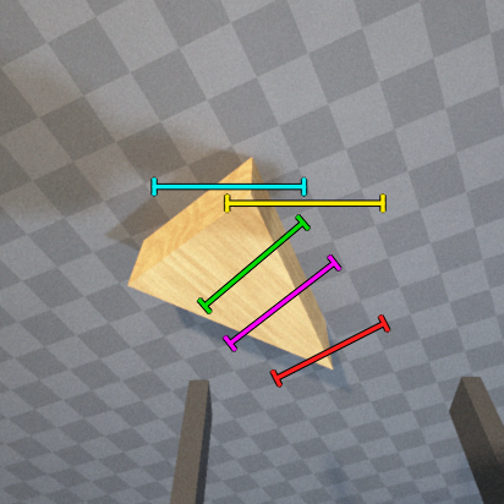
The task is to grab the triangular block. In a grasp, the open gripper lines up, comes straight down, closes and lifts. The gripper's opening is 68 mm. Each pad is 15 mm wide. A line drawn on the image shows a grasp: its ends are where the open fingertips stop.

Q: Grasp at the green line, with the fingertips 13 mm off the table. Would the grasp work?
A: Yes.
